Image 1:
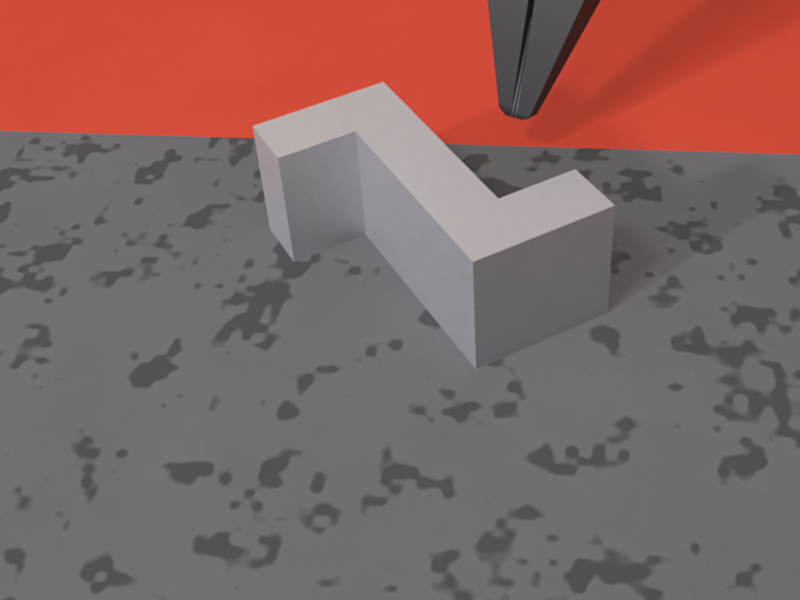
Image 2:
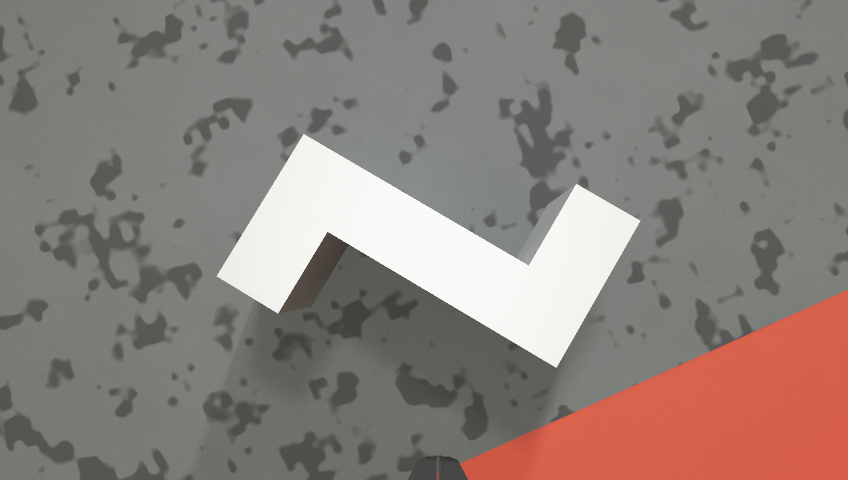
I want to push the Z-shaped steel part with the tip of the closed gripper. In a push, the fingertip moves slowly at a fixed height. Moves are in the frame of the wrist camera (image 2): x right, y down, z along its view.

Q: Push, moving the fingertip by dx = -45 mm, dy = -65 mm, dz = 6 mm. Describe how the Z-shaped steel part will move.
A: It slides, and turns clockwise by about 30° (seen from above).
